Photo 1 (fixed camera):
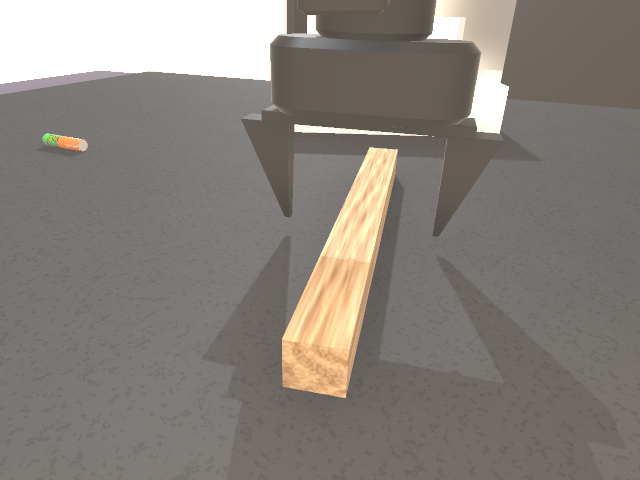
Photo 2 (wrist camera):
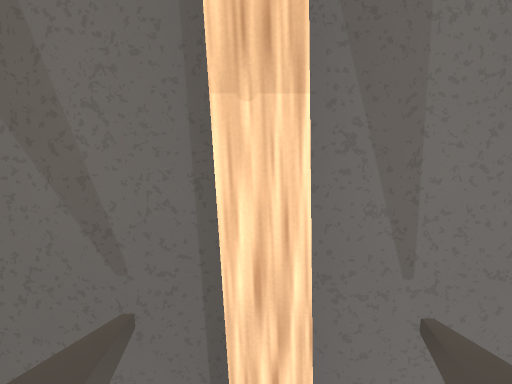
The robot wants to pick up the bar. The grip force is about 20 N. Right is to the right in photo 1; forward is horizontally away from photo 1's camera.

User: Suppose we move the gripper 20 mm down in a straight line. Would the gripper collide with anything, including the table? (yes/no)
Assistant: yes
